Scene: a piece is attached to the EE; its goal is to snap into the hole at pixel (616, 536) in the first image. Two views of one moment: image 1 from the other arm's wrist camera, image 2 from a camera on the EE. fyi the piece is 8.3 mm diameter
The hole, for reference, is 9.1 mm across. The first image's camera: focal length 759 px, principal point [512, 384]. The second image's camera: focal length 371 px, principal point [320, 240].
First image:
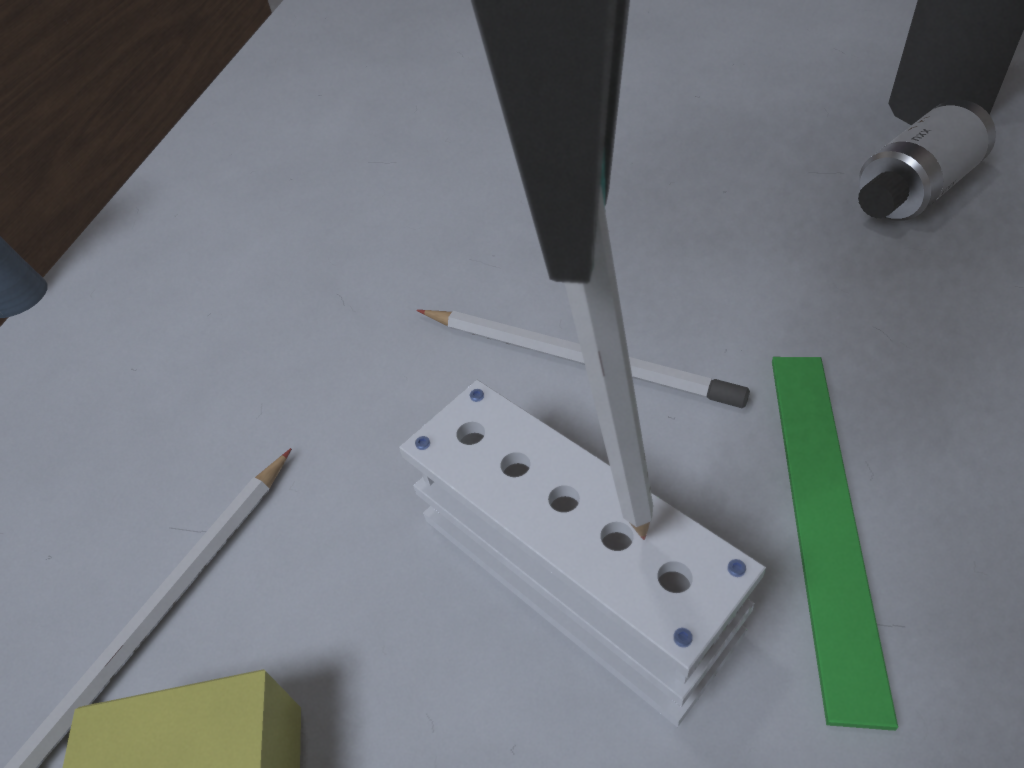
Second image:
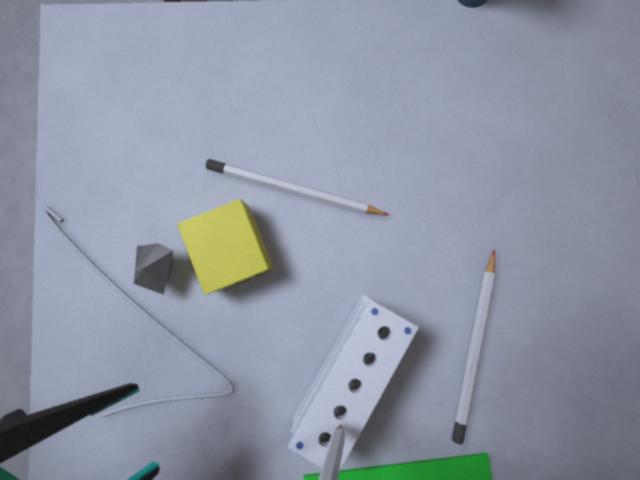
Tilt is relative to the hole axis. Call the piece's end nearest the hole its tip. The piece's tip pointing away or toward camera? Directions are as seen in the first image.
away
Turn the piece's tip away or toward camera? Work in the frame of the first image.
toward
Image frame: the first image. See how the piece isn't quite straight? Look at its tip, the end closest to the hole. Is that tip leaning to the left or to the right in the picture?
Right
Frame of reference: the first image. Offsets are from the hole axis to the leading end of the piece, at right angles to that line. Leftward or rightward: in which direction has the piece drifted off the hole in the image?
Rightward
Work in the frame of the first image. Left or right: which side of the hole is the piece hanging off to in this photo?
right
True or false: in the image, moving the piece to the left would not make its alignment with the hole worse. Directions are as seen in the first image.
True
